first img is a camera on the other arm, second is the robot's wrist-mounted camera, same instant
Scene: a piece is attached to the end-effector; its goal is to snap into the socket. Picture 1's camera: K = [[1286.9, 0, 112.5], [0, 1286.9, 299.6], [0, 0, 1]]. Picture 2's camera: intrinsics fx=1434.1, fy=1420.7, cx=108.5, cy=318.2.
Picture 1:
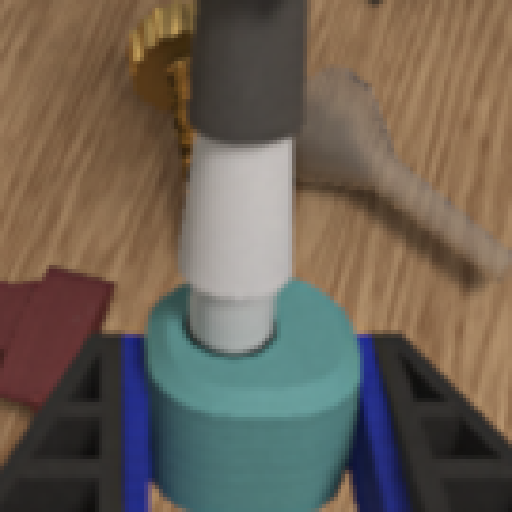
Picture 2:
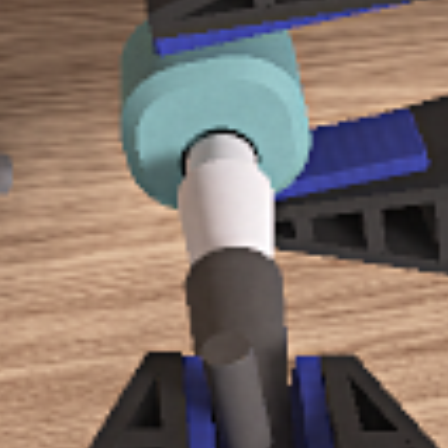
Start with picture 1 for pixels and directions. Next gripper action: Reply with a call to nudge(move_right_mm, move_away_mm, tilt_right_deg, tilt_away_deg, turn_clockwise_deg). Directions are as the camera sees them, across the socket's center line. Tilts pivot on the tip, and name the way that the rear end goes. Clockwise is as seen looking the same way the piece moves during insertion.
nudge(-0.1, 0.1, 0, 0, 0)
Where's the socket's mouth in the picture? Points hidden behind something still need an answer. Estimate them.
[230, 327]
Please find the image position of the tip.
[230, 327]
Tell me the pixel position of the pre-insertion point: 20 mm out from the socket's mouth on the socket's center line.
[242, 151]
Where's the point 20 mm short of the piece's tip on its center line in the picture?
[242, 151]
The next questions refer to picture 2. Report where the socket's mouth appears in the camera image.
[219, 161]
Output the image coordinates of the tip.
[220, 161]
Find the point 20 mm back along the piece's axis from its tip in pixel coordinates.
[231, 264]
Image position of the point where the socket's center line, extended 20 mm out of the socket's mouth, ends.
[230, 264]
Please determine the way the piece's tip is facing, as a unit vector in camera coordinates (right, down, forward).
[0.00, -0.64, 0.77]
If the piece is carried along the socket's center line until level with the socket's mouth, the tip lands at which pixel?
[220, 161]
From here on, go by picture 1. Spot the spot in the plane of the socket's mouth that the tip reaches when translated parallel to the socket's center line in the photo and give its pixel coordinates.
[230, 328]
